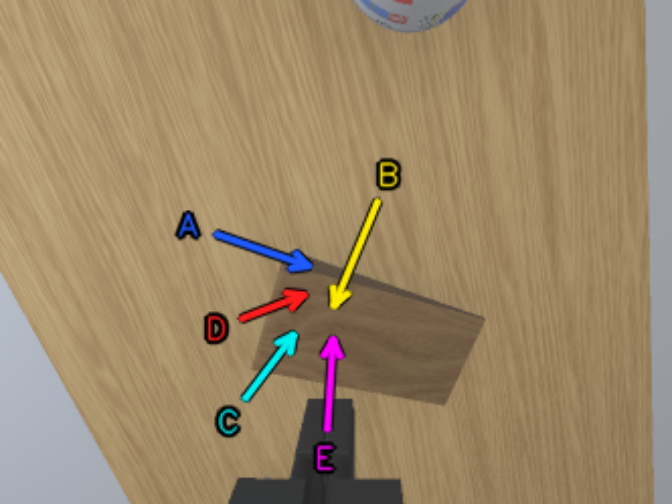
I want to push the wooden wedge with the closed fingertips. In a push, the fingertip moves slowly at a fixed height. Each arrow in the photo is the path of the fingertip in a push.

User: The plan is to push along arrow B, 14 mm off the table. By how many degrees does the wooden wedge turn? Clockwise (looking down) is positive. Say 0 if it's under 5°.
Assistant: -19
